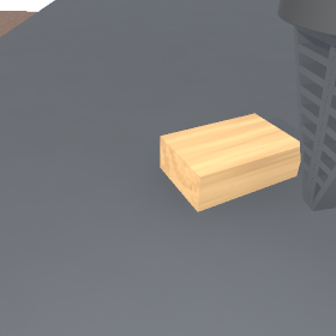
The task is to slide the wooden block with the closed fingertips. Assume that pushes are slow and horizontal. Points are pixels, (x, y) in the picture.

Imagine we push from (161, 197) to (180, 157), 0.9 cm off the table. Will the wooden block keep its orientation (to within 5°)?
No.
